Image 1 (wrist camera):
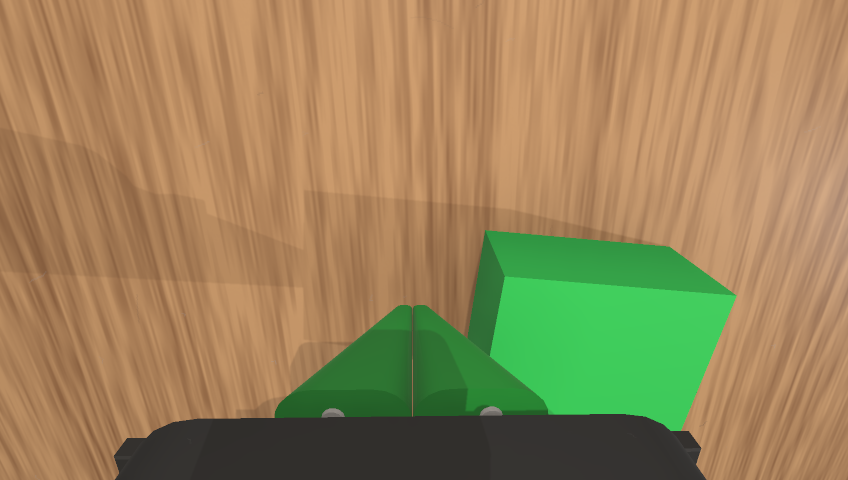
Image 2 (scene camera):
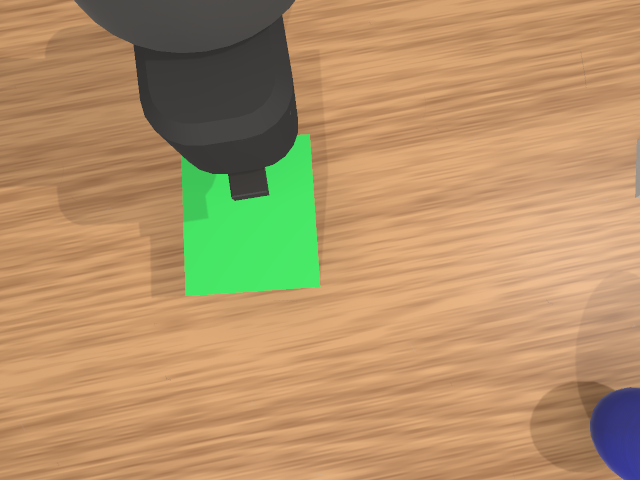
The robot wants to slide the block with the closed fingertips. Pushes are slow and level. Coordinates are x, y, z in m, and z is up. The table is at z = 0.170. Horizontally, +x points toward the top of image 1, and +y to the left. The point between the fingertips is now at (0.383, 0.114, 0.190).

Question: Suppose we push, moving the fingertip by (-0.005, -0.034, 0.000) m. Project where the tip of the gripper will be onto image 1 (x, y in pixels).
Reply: (503, 327)

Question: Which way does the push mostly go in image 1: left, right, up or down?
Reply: right

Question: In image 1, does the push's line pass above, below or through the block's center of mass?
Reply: Through it

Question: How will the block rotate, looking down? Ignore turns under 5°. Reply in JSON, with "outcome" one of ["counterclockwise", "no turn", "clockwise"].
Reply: {"outcome": "no turn"}

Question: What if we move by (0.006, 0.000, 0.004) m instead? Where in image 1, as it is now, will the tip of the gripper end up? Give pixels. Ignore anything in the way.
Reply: (412, 309)

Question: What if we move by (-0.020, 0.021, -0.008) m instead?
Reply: (360, 350)

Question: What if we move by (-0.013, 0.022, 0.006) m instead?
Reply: (351, 358)

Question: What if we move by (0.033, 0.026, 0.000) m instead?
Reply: (333, 232)

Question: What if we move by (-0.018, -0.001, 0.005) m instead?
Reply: (415, 367)
